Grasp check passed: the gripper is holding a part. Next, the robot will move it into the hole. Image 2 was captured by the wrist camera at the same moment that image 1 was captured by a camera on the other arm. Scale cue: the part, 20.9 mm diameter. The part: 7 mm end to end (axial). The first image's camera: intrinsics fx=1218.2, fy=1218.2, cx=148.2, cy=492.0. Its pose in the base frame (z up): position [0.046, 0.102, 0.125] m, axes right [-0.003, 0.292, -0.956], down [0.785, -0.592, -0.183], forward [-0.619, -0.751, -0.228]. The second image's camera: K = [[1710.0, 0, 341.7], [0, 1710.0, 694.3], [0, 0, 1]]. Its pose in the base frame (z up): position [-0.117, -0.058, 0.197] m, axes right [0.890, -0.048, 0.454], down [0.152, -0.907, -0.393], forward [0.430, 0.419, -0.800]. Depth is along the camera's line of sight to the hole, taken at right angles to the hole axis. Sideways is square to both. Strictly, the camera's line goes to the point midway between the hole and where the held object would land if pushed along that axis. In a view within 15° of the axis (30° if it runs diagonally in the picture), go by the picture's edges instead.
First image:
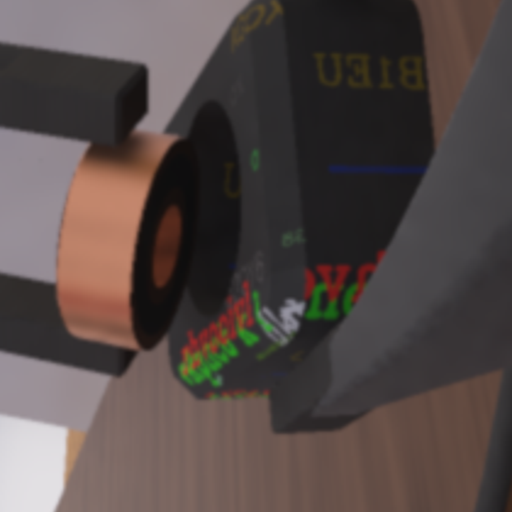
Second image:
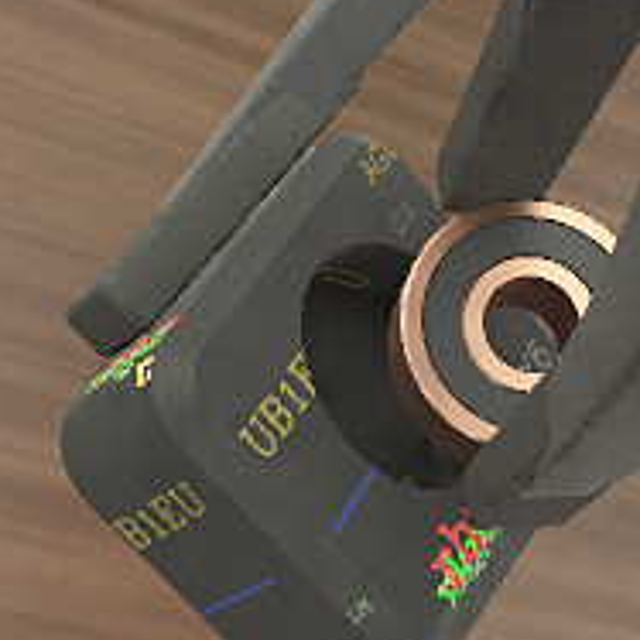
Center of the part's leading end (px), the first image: (167,246)
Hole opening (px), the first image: (207,210)
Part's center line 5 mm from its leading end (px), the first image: (119,237)
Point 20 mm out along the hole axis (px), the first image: (14,210)
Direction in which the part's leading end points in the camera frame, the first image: [0.94, 0.23, -0.25]
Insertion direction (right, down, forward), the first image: [0.97, -0.05, 0.24]
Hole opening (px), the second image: (405,364)
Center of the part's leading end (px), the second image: (511,352)
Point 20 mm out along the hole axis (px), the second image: (578,263)
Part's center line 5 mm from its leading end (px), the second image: (524,333)
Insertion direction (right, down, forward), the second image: [-0.62, 0.23, 0.75]
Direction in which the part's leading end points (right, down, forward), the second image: [-0.12, 0.10, 0.99]
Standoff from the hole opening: 5.9 mm
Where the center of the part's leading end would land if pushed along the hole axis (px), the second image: (463,378)
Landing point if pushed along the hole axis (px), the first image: (224,246)
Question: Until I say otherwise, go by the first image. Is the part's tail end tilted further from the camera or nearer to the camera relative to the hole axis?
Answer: Further
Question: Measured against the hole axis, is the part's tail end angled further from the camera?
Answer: Yes
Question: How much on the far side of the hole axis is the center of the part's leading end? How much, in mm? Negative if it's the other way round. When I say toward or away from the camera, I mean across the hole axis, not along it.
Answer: -5.7
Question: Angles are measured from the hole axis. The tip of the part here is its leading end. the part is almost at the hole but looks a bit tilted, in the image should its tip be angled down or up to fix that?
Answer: its tip should be angled up.
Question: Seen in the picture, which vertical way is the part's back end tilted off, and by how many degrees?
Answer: Up, 10°
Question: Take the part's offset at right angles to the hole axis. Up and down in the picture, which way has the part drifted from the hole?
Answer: Down
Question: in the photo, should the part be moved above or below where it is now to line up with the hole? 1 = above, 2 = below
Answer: 1
